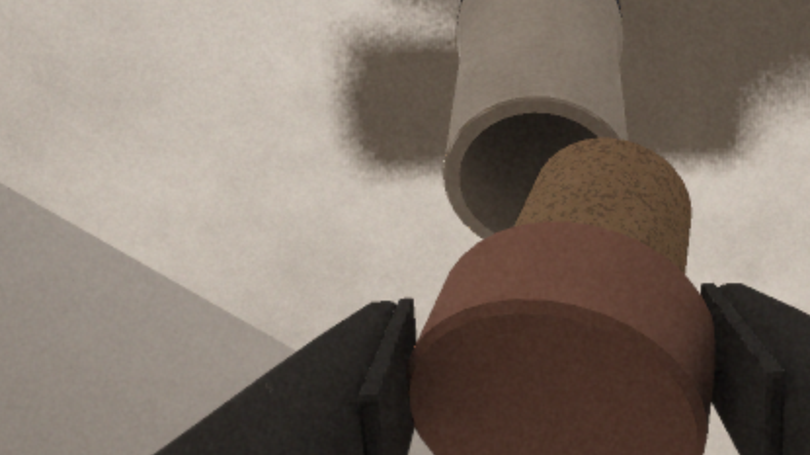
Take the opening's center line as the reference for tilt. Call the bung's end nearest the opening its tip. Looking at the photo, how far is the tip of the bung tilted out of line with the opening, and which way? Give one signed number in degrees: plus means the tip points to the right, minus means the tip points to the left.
12°
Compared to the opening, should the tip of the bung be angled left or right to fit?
Left.
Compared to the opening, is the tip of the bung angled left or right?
Right.
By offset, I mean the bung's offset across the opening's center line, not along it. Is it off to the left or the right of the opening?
right
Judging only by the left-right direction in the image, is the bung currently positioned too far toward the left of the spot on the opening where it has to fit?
No
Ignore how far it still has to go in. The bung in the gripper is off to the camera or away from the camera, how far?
To the camera, 5.4 mm.
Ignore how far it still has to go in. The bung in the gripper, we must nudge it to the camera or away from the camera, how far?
Away from the camera, 5.4 mm.
